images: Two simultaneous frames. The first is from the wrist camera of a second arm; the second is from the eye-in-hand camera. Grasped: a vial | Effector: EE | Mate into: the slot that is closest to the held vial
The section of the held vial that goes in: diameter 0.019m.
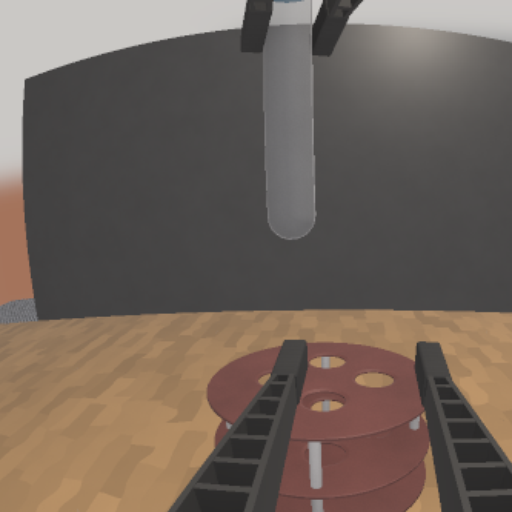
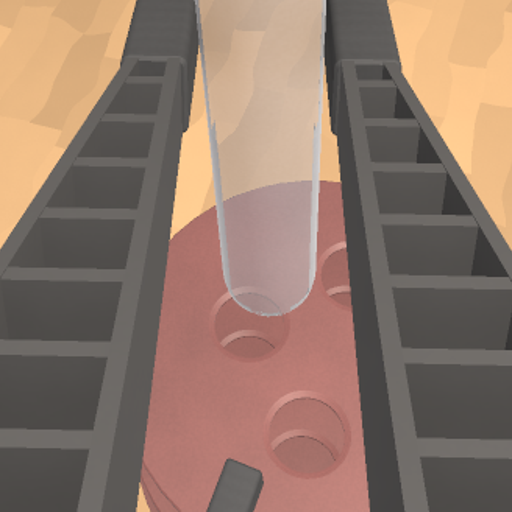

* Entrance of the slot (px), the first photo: (323, 399)
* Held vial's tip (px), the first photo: (292, 239)
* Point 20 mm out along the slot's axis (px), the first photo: (323, 357)
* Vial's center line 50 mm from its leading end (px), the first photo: (288, 115)
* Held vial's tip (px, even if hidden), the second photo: (270, 290)
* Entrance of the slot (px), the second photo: (306, 433)
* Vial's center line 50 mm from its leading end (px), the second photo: (265, 155)
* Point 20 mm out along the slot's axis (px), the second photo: (310, 403)
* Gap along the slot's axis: 70 mm
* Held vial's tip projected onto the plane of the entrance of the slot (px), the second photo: (265, 415)
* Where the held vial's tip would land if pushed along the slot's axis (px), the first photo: (297, 398)
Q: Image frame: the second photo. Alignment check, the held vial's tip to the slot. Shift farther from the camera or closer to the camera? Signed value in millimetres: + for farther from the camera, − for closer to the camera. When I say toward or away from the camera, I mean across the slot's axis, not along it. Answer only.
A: -4
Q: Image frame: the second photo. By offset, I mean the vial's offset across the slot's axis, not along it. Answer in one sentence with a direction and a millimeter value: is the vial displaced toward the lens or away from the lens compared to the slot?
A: It is displaced 4 mm away from the lens.
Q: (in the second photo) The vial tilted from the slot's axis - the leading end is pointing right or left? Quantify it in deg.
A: Right, 2°
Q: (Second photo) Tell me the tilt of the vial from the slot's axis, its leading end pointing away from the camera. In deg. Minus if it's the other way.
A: 0
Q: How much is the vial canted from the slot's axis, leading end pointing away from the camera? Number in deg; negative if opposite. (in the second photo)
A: 0
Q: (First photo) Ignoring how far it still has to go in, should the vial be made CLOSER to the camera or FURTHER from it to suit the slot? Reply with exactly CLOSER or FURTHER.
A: CLOSER
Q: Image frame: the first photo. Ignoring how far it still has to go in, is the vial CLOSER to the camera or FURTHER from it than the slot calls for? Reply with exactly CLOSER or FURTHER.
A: FURTHER
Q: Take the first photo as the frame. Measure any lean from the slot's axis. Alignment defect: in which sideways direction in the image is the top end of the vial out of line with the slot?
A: Left
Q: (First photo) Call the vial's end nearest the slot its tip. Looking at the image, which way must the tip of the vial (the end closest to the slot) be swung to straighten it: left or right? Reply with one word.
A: left
